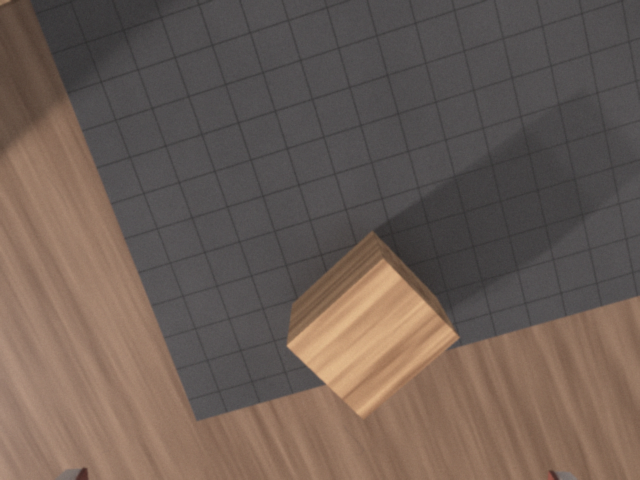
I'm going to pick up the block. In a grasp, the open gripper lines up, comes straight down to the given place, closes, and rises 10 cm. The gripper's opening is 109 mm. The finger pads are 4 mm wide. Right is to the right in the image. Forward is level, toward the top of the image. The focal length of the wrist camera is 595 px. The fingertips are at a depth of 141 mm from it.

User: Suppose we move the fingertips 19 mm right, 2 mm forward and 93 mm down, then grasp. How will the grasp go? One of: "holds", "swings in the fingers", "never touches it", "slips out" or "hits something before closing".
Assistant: holds

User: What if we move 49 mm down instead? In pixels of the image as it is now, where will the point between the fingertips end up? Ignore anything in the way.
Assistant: [320, 381]

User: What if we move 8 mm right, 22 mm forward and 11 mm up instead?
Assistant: [354, 416]
